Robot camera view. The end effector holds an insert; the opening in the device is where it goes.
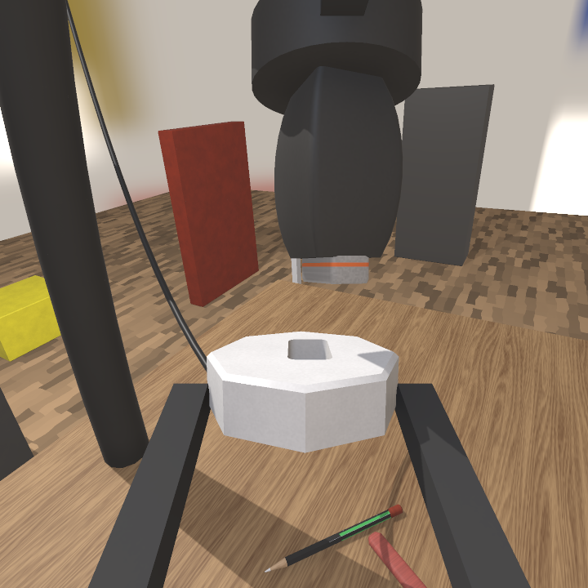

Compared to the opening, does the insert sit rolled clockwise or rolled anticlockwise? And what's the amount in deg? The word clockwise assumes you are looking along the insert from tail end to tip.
21 deg anticlockwise
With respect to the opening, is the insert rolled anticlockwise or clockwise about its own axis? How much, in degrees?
21 deg anticlockwise
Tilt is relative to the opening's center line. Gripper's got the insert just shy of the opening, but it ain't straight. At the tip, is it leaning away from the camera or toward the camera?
Toward
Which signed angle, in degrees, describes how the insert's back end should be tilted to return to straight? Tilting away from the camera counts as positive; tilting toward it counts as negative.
-4°
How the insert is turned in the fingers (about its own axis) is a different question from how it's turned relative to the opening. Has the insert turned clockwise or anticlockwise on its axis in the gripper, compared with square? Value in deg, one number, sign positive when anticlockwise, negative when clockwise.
+21
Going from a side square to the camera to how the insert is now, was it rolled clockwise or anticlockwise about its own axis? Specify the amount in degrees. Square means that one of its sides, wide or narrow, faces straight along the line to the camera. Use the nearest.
26 deg anticlockwise
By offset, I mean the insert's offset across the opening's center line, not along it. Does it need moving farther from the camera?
Yes.
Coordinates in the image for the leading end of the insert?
(333, 282)
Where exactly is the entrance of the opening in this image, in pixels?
(308, 348)
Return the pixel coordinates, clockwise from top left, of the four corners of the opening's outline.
(288, 339), (326, 339), (333, 359), (287, 359)
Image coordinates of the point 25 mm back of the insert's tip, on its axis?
(333, 192)
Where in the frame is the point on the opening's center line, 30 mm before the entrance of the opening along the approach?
(309, 251)
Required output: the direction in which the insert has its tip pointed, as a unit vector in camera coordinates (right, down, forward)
[0.00, 1.00, 0.07]
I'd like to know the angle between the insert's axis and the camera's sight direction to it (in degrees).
88
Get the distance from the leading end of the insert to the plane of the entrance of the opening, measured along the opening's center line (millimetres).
22
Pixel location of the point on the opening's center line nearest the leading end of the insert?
(309, 279)
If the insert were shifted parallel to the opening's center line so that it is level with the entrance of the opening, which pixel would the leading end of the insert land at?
(332, 356)
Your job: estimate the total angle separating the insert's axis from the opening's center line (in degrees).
4
